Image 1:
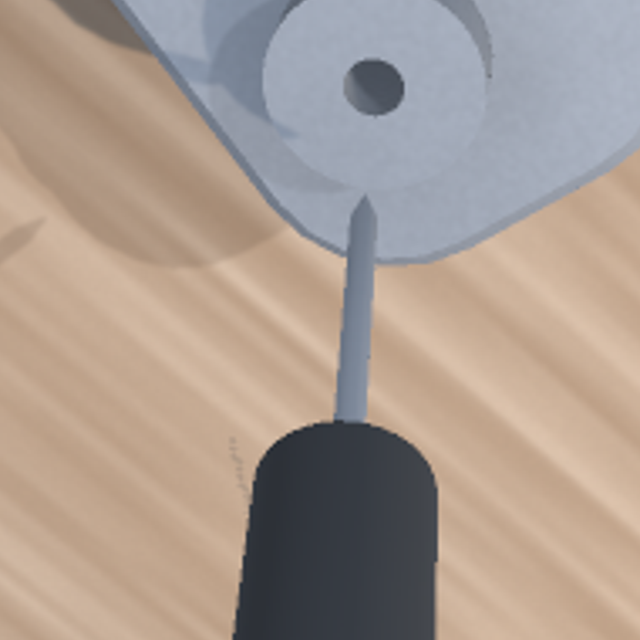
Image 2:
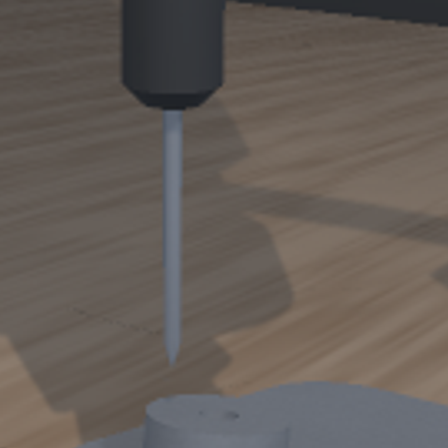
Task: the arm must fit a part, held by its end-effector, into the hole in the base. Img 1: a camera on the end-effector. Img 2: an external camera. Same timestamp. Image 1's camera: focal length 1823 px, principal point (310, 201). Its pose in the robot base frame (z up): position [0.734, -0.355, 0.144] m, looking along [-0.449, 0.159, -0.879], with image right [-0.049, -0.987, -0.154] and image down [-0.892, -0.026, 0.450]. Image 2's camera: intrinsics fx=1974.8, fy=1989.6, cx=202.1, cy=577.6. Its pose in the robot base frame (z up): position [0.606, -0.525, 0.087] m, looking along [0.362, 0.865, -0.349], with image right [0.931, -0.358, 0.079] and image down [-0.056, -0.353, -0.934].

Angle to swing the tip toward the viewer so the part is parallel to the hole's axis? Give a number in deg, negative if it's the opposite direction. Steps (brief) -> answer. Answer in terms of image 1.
Tip at (365, 196)
30 mm back along its center line: (344, 501)
If it were straight, that would be at (293, 452)
The difference has a component of 36.1 px away from the viewer
At about 15.3 px/mm, that's 36.1 / 15.3 = 2.4 mm
Its rear end leans asin(2.4 / 30) = 5° that way, so its tip points toward the viewer
Final answer: -5
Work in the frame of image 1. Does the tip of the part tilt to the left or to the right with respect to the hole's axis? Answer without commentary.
Left
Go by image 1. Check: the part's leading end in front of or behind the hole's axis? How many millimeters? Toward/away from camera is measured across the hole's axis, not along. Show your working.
Image 1: tip at (365, 196), hole at (373, 87)
Image 2: tip at (172, 365), hole at (218, 414)
Let g be the gap along the axis, d the offset away from image 1's camera, and s the offset to the right in image 1
s ≈ 1.6 mm
In image 1 it looks 7.1 mm out along the axis: 0.41 g + 0.91 d - 0.01 s = 7.1
In image 2 it looks 4.6 mm out along the axis: 0.96 g - 0.03 d - 0.27 s = 4.6
Solving: g = 5.4 mm, d = 5.4 mm
Final answer: 5.4 mm behind
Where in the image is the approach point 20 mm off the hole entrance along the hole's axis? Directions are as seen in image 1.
(331, 222)
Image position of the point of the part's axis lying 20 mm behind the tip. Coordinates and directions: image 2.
(172, 175)
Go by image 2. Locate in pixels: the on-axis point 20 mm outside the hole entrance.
(234, 225)
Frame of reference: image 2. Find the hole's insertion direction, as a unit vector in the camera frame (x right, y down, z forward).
[-0.08, 0.93, 0.35]
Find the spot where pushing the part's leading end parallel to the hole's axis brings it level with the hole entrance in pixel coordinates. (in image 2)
(168, 415)
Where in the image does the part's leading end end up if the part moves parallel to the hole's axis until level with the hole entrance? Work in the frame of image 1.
(375, 162)
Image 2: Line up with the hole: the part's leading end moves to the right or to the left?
Right
